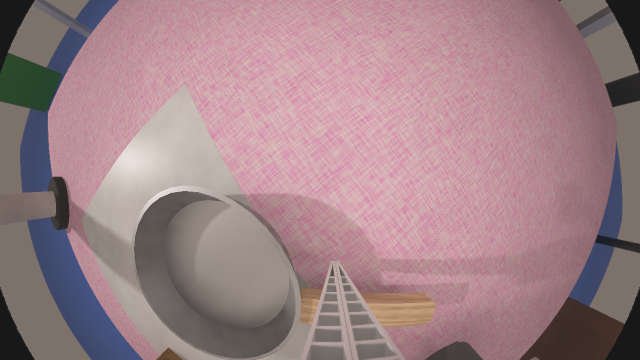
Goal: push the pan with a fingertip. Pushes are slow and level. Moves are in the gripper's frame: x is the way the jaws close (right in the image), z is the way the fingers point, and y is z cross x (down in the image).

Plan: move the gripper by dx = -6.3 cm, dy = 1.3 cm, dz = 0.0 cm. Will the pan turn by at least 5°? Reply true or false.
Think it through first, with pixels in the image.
The push goes from (334, 266) to (248, 277).
In the image, it goes mostly left.
The center of mass is at (222, 278).
The push's line passes through the center of mass.
Pushing left, through the center of mass, slides it with almost no turn.
Answer: false
